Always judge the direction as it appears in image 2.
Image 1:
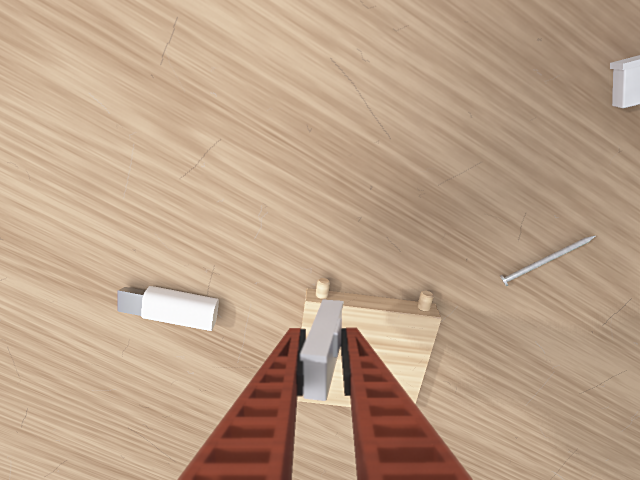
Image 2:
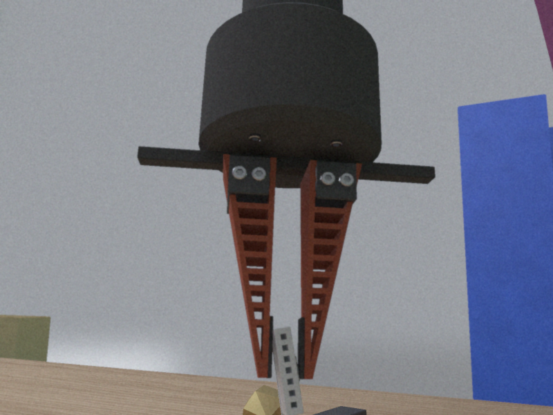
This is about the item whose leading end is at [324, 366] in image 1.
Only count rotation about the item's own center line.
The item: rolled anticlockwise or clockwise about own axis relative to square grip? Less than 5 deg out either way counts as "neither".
anticlockwise
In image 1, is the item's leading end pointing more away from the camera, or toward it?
away
